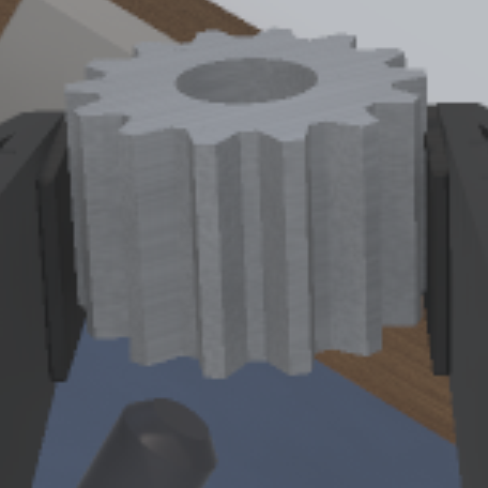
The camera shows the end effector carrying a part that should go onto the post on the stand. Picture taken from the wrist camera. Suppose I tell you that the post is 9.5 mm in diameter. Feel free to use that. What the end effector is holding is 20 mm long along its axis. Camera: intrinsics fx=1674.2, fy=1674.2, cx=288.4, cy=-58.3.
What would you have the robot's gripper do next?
Tilt the part's top 30° right and 13° away from the camera, pivoting on its bottom. Move the part 1 mm toward the camera. Then slide it straight on.
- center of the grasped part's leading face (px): (254,293)
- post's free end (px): (181,418)
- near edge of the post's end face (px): (174,429)
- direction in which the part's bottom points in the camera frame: [0.03, 0.97, 0.24]
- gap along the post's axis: 13 mm
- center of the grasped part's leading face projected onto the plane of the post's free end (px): (181,412)
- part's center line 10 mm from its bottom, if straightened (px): (312,197)
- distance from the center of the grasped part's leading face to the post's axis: 1 mm
